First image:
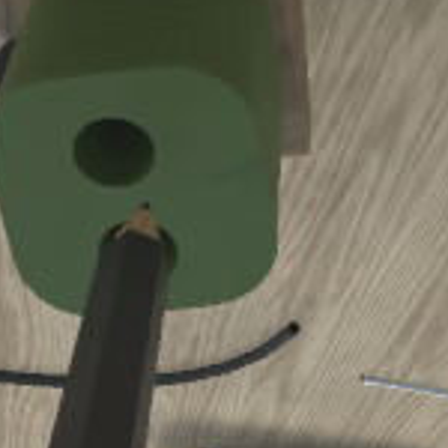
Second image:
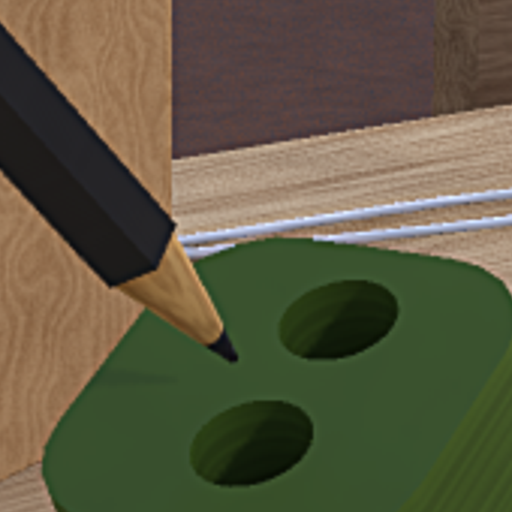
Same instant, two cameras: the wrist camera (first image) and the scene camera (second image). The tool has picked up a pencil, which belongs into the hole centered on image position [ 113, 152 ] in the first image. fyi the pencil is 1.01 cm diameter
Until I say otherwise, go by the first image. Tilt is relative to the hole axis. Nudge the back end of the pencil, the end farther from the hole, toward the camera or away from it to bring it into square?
Away from it

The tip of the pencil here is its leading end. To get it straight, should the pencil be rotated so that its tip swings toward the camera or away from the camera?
Toward the camera

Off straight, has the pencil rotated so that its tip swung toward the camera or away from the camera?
Away from the camera

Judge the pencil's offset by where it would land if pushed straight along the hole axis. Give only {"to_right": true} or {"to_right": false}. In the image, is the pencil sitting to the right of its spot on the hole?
{"to_right": true}

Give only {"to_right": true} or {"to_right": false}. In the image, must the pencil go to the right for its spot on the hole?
{"to_right": false}

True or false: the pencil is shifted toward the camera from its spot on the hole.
False
